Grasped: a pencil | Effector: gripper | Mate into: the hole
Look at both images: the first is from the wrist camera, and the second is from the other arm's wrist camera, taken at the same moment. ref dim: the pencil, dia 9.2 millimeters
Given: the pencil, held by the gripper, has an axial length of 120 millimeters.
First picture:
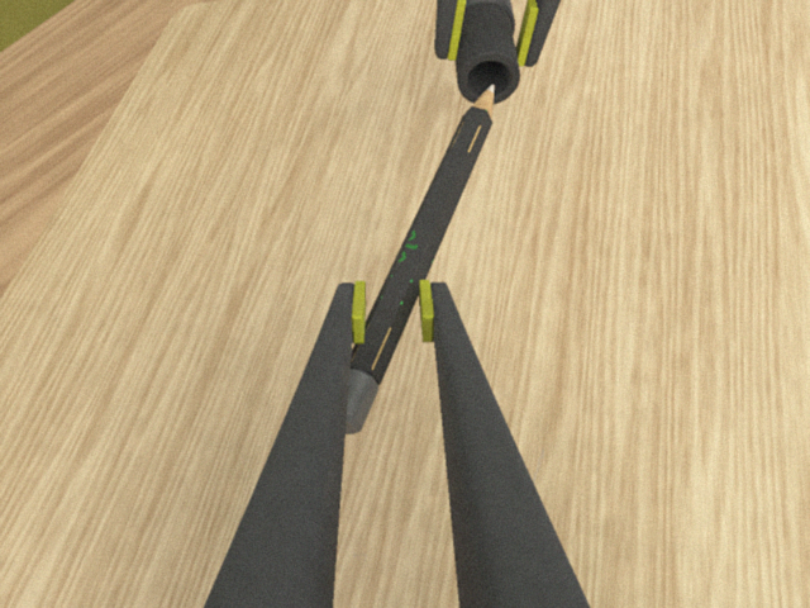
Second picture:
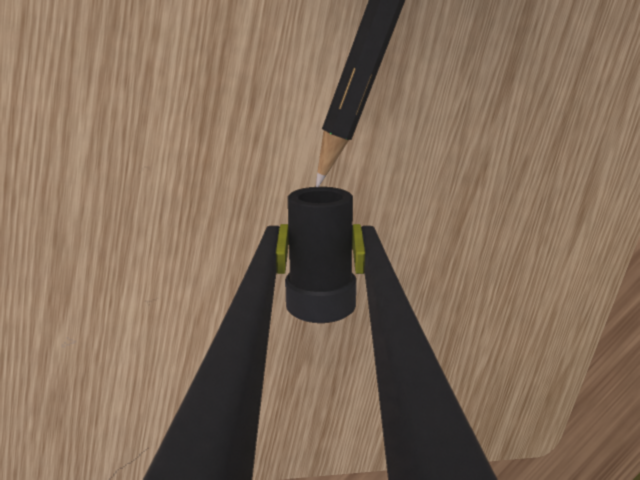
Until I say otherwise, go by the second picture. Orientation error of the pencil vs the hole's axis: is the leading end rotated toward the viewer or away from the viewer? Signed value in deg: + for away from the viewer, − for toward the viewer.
-3

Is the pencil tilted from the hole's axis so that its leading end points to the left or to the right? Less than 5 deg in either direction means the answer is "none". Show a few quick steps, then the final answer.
Leading end at (317, 186)
30 mm back along its center line: (354, 86)
If it were straight, that would be at (316, 80)
The difference has a component of 38.5 px to the right
At about 3.65 px/mm, that's 38.5 / 3.65 = 10.5 mm
Its rear end leans asin(10.5 / 30) = 20° that way, so its leading end points to the left
Answer: left
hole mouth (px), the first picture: (488, 80)
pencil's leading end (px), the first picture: (492, 86)
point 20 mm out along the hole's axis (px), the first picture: (495, 123)
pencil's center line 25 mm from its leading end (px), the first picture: (469, 138)
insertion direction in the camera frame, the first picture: [-0.02, -0.80, 0.60]
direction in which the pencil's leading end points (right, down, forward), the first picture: [0.34, -0.76, 0.55]
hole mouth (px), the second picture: (320, 195)
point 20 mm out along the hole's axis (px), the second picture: (319, 127)
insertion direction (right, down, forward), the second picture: [0.01, 0.93, 0.38]
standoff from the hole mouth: 2.8 mm
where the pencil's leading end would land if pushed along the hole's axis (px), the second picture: (317, 195)
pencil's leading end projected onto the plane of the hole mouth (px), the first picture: (491, 80)
